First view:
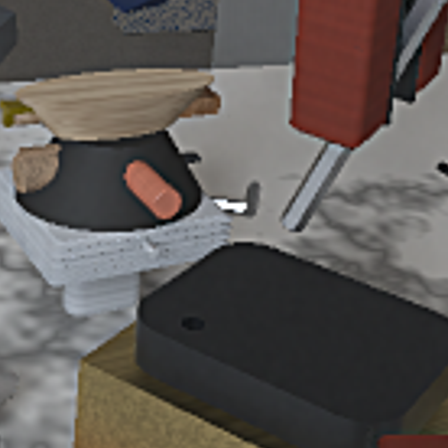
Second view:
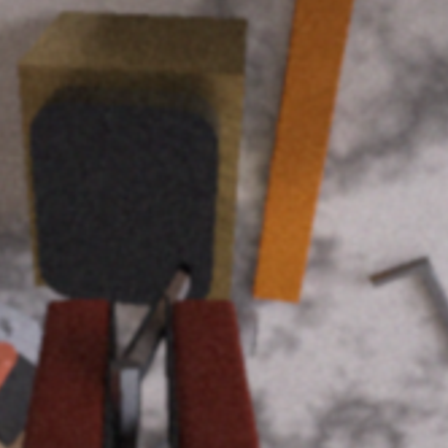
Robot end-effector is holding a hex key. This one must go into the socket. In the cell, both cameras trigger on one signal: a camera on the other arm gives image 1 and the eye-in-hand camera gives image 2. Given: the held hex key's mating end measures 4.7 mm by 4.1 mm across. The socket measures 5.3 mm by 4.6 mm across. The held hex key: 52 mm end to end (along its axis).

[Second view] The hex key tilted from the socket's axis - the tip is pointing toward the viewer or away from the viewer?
away
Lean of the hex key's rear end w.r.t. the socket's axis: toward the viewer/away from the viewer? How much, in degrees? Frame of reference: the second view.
toward, 19.6°
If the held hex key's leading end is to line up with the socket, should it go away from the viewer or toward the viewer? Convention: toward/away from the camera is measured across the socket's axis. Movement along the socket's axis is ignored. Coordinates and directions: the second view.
away
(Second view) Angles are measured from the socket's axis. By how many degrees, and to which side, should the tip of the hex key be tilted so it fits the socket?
5.9° to the left
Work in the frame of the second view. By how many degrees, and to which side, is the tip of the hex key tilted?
5.9° to the right
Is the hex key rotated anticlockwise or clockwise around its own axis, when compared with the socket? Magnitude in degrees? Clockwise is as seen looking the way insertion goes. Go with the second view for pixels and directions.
Unclear from this view: probably between 7.0° clockwise and 29.0° anticlockwise. A closer look or another angle would help.
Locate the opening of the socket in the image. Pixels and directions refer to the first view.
[193, 323]
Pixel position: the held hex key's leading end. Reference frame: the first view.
[291, 224]
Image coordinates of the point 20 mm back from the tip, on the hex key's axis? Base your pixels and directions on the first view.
[345, 136]
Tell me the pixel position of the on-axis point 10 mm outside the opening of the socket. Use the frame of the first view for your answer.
[198, 279]
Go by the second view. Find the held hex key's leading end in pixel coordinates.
[178, 281]
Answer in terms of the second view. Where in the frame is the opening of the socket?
[183, 269]
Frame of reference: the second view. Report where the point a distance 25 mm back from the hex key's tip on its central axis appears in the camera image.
[157, 321]
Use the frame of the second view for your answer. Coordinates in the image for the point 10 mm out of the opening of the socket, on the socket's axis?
[179, 294]
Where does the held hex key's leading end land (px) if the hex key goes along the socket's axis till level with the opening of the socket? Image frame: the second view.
[190, 208]
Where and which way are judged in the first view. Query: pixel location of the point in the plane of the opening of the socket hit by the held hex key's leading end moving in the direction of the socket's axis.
[270, 362]
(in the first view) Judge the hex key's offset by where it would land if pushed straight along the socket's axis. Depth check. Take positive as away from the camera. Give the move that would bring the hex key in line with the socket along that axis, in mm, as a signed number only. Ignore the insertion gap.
+9.5
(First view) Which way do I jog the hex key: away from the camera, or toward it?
away
